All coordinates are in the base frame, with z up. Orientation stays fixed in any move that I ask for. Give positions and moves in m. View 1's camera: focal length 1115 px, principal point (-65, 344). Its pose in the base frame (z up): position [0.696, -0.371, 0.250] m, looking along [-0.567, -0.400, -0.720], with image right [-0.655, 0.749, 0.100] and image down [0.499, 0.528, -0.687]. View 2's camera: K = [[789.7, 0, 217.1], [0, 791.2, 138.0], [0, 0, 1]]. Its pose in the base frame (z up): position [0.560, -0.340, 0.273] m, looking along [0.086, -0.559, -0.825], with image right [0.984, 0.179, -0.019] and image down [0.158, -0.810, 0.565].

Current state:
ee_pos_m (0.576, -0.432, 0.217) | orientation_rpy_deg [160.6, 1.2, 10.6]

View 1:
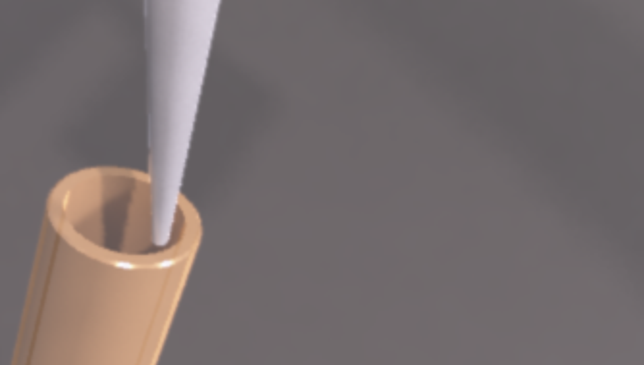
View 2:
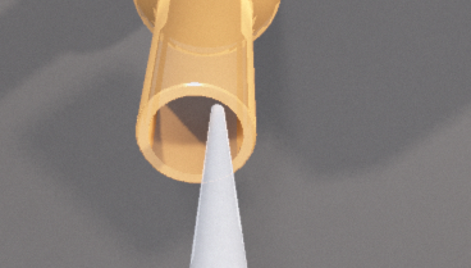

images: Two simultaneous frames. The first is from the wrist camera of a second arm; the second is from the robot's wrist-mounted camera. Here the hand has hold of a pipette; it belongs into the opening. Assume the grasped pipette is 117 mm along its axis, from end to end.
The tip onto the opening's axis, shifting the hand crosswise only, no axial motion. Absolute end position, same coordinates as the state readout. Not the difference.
(0.573, -0.440, 0.217)
